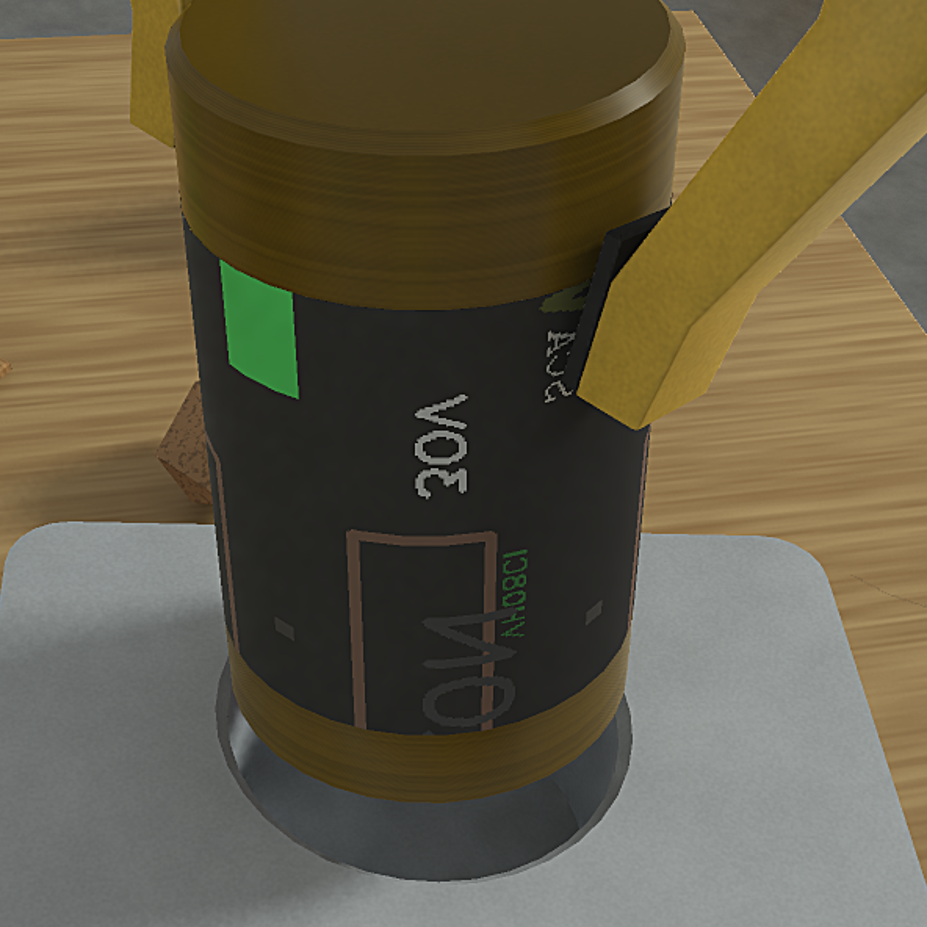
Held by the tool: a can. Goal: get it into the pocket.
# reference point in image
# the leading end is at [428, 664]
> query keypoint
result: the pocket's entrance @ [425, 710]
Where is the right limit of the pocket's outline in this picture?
[620, 739]

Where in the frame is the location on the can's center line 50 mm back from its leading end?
[426, 410]

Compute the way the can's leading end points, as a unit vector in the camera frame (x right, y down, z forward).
[0.01, 0.77, 0.64]

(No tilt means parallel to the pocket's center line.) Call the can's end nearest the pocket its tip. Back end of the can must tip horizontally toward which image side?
Right

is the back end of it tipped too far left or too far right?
left

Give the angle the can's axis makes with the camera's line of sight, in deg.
47°

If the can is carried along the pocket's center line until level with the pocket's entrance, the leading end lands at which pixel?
[422, 709]

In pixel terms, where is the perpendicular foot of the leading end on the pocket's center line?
[432, 665]

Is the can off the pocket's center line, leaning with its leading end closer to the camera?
yes
